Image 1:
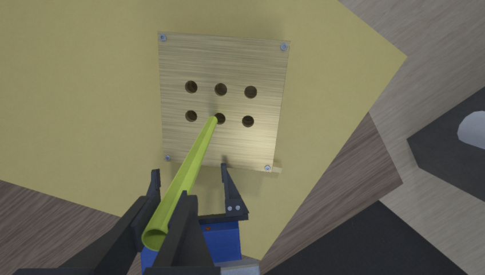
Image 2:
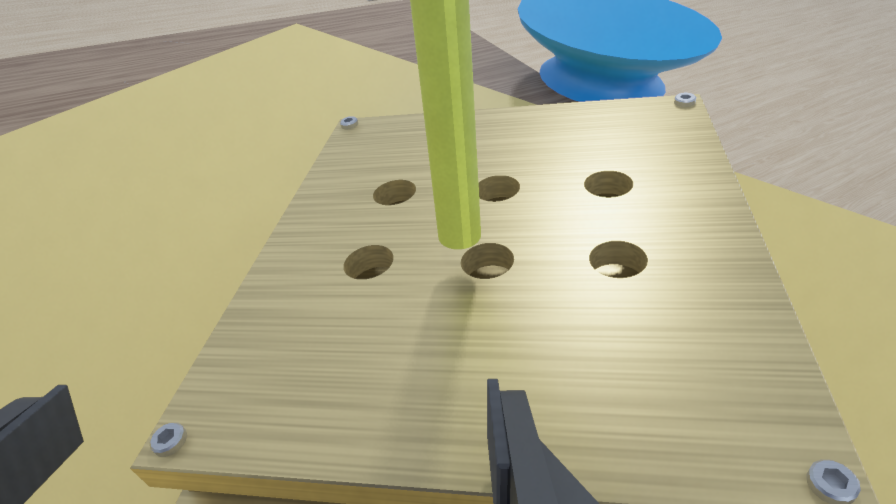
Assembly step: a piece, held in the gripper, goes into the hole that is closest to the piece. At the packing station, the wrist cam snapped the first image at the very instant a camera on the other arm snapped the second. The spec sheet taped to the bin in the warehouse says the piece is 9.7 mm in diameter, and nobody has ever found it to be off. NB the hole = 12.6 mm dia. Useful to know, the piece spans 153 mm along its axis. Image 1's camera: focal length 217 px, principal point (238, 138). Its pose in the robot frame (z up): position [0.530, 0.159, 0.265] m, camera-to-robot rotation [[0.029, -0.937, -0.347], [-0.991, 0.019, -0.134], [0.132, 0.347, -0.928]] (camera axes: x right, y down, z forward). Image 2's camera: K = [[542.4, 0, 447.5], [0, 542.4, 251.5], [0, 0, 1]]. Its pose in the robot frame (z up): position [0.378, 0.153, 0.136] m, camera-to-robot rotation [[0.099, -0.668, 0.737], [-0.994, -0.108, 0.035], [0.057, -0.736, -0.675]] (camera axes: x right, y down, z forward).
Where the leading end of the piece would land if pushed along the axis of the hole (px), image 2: (464, 261)
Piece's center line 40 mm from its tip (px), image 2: (444, 61)
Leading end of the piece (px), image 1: (212, 120)
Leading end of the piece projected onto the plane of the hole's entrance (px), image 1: (214, 118)
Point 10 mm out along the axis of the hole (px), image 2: (482, 227)
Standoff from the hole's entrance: 8.1 mm
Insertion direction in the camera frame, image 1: [0.07, -0.33, 0.94]
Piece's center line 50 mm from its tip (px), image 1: (204, 137)
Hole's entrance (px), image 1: (219, 118)
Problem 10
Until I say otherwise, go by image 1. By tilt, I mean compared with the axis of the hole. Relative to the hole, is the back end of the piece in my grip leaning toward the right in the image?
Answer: Yes
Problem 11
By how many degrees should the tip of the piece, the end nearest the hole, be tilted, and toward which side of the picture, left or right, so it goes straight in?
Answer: 4° to the right
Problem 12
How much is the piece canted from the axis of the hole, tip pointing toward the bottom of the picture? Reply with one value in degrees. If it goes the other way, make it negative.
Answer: 0
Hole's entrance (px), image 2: (487, 260)
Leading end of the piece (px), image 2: (459, 235)
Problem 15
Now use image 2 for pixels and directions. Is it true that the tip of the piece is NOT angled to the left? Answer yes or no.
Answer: no
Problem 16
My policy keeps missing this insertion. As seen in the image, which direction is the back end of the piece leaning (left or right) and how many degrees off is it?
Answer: Right, 4 degrees
